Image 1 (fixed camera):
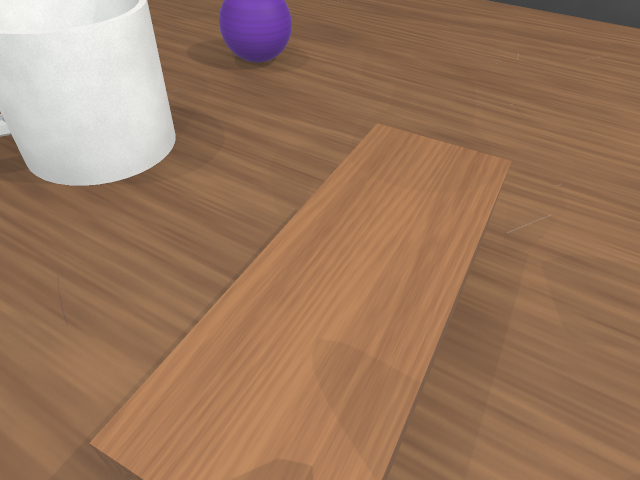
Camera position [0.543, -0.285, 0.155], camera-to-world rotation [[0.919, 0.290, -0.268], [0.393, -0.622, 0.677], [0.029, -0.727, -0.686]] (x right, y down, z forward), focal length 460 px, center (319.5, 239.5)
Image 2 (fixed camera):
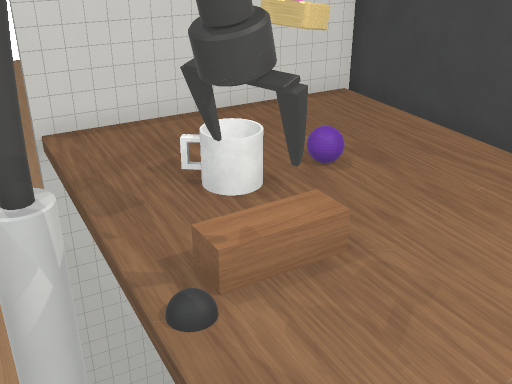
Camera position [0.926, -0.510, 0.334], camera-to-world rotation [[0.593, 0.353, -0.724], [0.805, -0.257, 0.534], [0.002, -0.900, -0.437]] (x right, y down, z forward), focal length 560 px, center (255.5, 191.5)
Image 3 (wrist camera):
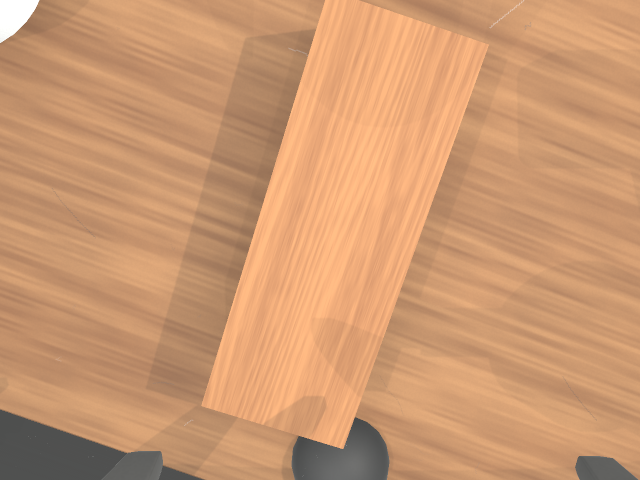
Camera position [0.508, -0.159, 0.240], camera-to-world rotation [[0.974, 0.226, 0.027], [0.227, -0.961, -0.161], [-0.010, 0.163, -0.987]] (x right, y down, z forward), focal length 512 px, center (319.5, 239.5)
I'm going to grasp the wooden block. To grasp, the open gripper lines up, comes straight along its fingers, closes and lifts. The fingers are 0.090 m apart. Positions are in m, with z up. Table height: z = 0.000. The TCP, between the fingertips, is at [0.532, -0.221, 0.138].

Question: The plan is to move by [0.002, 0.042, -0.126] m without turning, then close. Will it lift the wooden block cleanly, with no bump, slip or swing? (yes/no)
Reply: no

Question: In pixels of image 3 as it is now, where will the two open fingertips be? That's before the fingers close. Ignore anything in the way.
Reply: [272, 211] and [473, 213]

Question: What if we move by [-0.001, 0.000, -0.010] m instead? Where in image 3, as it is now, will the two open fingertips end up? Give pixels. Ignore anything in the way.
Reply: [172, 431] and [552, 435]
